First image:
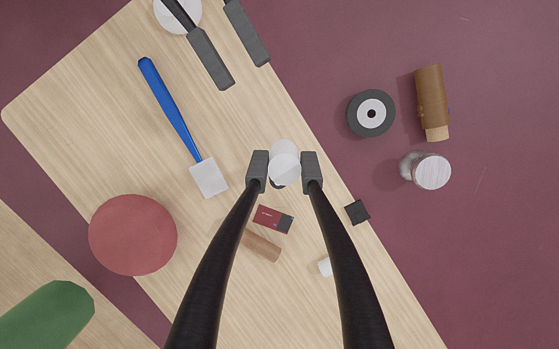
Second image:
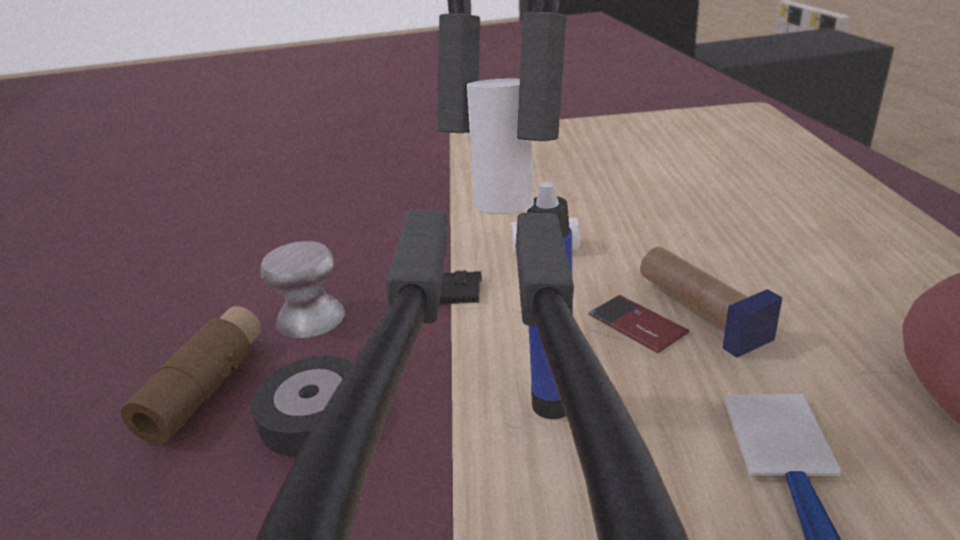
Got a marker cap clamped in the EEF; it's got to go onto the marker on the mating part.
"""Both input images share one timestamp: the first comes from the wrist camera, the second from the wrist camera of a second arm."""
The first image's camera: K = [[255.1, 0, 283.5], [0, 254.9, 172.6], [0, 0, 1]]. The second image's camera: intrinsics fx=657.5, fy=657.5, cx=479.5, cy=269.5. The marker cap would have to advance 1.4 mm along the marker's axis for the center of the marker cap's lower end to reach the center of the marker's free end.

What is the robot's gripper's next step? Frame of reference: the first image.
Swing the marker cap's back end 3 deg left and 7 deg up in the image, pivoting on its leading end. Shift the marker cap 4.2 mm left and 21.8 mm down in the image. Then slide it straight on.

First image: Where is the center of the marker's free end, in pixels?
[277, 182]

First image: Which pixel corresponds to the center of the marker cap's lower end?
[283, 152]

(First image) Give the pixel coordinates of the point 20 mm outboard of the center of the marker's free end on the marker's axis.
[275, 190]

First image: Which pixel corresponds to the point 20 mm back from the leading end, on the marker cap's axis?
[284, 160]

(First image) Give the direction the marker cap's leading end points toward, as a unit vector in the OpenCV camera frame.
[-0.01, -0.34, 0.94]

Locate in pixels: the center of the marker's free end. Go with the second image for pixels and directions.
[546, 184]

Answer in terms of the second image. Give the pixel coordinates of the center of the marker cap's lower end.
[504, 205]

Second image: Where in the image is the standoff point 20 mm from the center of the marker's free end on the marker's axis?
[545, 126]

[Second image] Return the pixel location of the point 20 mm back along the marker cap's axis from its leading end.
[501, 141]

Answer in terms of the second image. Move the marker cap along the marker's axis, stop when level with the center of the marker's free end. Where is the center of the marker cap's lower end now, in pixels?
[504, 209]

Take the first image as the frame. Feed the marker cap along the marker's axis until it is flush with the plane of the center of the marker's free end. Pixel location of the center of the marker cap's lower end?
[283, 152]

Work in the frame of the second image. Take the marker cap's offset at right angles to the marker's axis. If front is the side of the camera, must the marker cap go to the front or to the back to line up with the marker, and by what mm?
To the back, 17.1 mm.
